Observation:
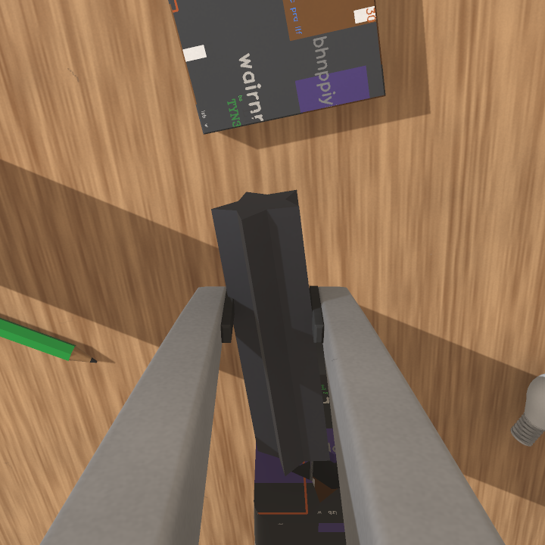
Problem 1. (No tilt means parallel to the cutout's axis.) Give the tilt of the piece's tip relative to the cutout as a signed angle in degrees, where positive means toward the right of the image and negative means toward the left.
+8°
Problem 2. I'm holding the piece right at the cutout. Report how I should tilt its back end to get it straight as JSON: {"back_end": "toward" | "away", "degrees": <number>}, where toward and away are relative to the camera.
{"back_end": "toward", "degrees": 2}
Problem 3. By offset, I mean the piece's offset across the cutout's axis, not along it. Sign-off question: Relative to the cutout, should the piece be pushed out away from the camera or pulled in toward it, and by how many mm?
Out away from the camera, 2 mm
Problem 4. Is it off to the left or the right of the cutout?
left
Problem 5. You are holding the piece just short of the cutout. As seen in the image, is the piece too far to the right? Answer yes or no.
No
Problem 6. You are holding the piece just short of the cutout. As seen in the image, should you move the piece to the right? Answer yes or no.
Yes
